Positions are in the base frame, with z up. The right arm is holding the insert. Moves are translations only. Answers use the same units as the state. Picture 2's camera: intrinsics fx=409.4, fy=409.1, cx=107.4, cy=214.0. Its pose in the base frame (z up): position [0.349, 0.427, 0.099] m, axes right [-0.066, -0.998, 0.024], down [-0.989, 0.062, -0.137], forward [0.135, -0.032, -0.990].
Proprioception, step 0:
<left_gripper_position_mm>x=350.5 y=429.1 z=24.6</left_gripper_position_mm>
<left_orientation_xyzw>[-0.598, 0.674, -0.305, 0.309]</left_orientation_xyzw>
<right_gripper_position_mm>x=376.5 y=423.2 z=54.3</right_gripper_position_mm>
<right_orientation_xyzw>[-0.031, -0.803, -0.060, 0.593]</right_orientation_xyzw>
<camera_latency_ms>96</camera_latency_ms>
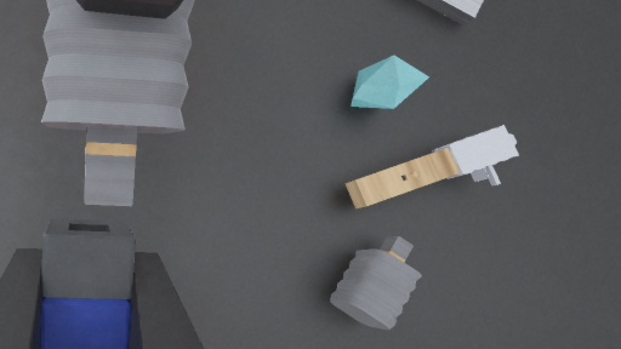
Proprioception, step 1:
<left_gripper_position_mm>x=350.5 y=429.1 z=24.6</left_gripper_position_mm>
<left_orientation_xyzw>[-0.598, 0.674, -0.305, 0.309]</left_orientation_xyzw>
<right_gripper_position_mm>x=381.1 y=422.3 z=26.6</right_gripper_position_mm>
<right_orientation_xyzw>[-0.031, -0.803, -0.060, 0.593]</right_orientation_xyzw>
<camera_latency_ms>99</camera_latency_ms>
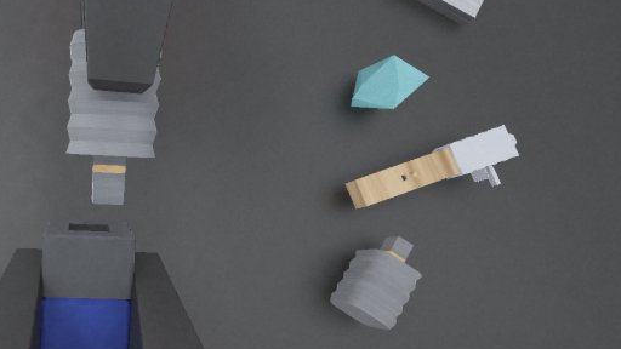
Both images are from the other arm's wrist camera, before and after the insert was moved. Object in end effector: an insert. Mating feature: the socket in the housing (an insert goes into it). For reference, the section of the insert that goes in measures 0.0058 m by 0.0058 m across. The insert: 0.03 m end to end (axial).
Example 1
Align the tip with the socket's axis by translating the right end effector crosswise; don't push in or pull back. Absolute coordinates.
x=378.7 y=425.6 z=35.6
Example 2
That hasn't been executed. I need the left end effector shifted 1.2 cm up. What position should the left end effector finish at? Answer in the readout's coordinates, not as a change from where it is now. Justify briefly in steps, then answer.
Now at x=350.5 y=429.1 z=24.6
Move by x=0.0 y=0.0 z=12.0
x: 350.5 + 0.0 = 350.5
y: 429.1 + 0.0 = 429.1
z: 24.6 + 12.0 = 36.6
Final answer: x=350.5 y=429.1 z=36.6
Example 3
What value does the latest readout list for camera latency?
99 ms
